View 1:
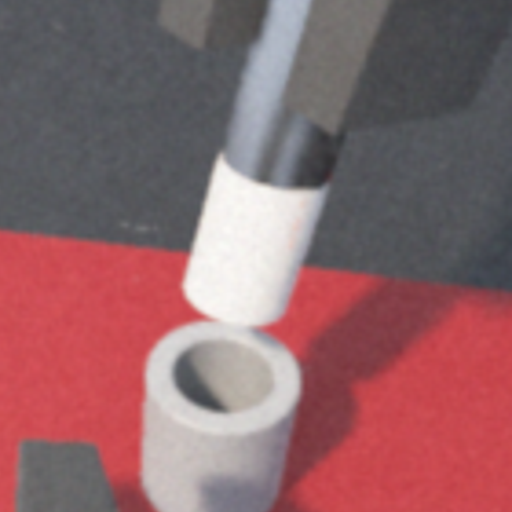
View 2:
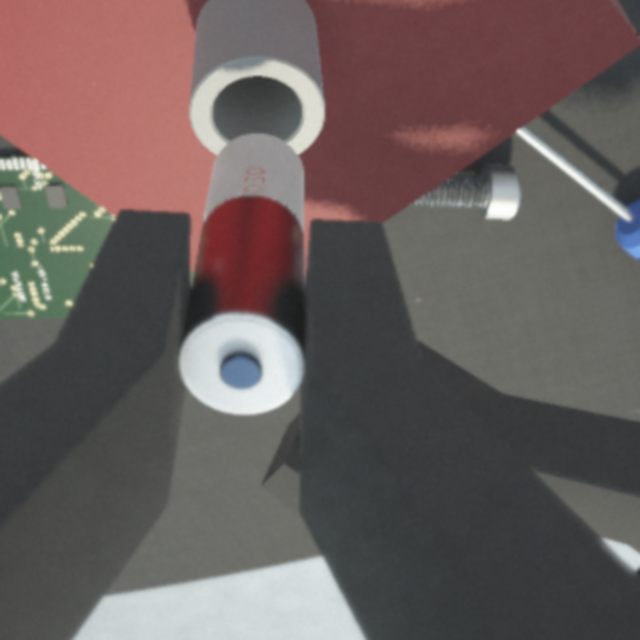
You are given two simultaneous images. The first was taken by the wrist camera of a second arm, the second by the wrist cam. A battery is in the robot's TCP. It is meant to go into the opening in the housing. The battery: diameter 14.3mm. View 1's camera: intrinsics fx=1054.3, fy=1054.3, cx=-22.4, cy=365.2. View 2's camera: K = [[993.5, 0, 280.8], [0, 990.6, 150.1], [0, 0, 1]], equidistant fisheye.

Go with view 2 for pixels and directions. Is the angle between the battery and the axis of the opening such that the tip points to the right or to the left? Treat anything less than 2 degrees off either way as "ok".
Right
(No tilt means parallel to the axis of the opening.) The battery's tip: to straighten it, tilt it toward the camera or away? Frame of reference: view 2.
Toward, by 14°.
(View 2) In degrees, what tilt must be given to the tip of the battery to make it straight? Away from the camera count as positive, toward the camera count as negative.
-14°
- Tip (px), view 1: [234, 297]
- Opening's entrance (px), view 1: [223, 373]
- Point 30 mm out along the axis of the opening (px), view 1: [243, 222]
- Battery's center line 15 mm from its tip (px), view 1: [263, 204]
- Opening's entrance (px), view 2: [257, 114]
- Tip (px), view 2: [258, 174]
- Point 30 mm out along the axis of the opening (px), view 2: [258, 236]
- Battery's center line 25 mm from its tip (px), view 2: [251, 255]
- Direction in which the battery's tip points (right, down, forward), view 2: [0.02, -0.41, 0.91]
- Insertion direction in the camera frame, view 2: [-0.03, -0.62, 0.78]
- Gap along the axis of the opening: 16.1 mm
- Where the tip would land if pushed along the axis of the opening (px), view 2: [257, 113]
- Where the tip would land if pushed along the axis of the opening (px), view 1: [224, 372]
